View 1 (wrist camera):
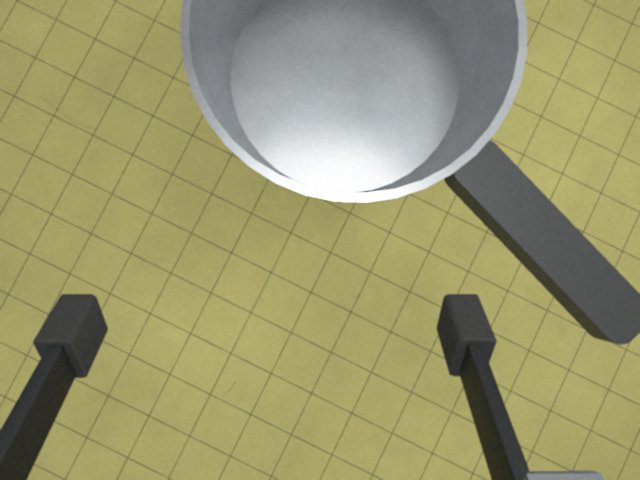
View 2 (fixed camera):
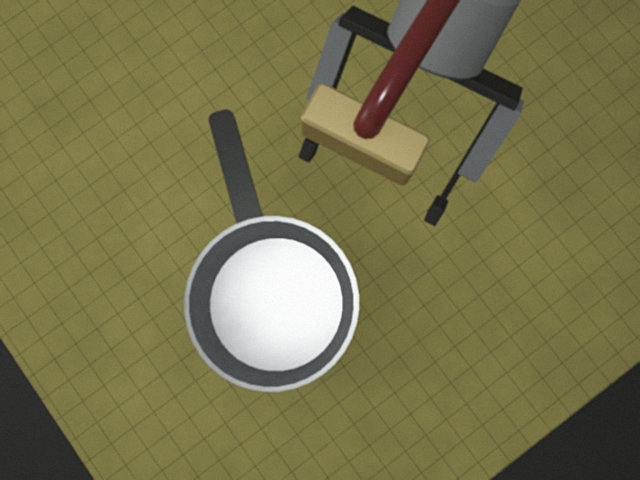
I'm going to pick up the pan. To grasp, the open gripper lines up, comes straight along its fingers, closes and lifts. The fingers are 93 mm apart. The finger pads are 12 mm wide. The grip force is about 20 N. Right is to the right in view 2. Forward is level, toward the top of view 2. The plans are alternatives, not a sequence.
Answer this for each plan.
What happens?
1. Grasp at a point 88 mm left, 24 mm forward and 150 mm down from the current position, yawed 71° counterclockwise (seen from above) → A finger hits the table on the way in.
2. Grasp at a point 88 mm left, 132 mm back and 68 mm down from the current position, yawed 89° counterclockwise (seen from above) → It swings in the fingers, since they grip too far from its center of mass.
